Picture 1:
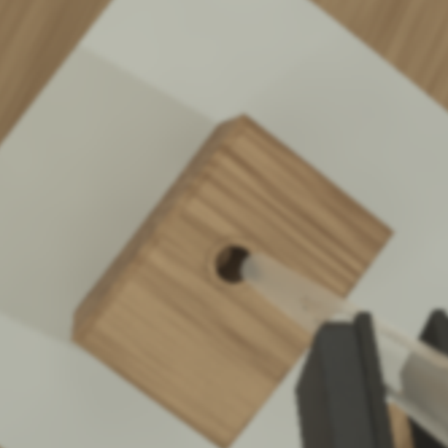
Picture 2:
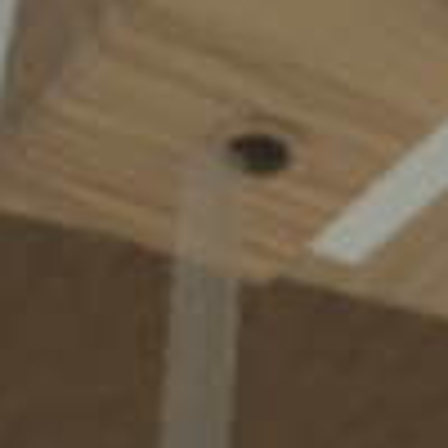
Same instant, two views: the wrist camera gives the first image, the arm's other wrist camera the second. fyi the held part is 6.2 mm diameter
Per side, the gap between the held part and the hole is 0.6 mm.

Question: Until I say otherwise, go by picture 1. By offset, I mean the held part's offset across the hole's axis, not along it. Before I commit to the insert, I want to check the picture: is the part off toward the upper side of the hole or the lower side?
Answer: It's off toward the lower side in the picture.

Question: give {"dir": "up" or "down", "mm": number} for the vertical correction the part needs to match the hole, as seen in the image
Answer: {"dir": "up", "mm": 0.9}

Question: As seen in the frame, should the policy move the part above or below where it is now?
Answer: Above

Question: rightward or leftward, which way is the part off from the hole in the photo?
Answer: rightward

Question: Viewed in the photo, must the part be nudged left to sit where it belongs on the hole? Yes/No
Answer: Yes

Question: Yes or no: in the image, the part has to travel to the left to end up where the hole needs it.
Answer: Yes
